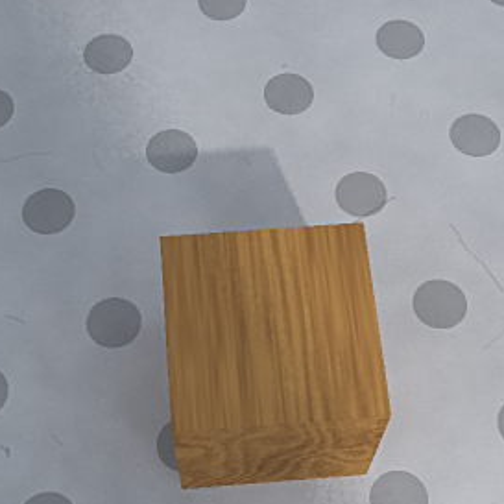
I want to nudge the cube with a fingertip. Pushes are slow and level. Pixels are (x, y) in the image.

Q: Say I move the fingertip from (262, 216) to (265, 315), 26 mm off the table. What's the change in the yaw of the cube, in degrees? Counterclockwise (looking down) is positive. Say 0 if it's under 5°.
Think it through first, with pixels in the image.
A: In the image, it goes mostly down.
The center of mass is at (268, 361). Projected to the push's height, it's at (268, 367).
The push's line passes through the center of mass.
Pushing down, through the center of mass, slides it with almost no turn.
Answer: 0
